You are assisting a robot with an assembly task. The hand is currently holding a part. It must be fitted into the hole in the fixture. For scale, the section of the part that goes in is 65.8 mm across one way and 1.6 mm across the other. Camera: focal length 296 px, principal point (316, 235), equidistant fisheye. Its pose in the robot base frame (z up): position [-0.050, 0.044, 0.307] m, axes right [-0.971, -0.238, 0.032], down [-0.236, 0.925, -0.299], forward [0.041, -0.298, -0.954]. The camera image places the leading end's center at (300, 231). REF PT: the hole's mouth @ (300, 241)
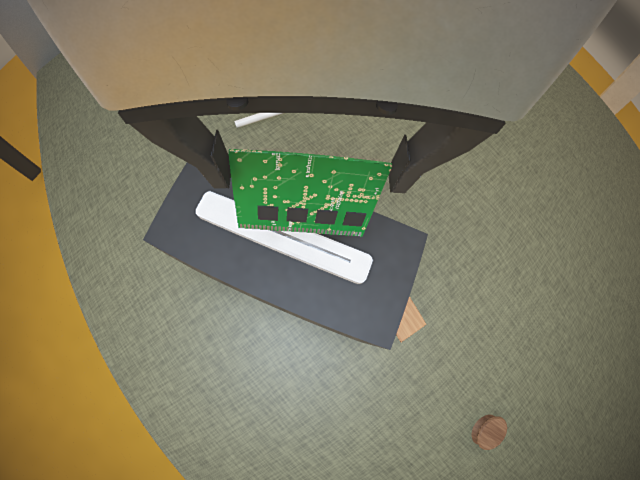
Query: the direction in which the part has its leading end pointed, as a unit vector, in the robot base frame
[0.02, 0.31, -0.95]

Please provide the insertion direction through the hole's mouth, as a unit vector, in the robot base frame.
[0.00, 0.00, -1.00]

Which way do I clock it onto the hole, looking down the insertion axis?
Clockwise

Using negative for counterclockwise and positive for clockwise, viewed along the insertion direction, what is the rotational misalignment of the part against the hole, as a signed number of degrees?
-21°

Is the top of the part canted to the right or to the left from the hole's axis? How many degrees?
Right, 7 degrees

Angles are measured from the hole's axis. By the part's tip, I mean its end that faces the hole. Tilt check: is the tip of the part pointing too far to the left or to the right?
left

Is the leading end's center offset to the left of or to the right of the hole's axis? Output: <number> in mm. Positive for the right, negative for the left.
0.7

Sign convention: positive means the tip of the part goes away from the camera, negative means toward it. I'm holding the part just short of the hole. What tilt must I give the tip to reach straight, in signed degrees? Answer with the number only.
17

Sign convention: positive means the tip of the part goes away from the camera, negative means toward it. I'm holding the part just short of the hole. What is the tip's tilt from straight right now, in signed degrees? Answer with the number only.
-17

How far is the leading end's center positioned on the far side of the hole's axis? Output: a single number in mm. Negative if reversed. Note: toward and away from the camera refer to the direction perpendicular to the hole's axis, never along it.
-2.9

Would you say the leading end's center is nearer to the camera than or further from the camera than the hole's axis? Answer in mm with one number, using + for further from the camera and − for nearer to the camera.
-2.9
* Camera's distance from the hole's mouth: 18.2 cm
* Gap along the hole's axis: 27.7 mm
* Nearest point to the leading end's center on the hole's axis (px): (299, 226)
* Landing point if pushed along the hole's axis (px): (301, 245)
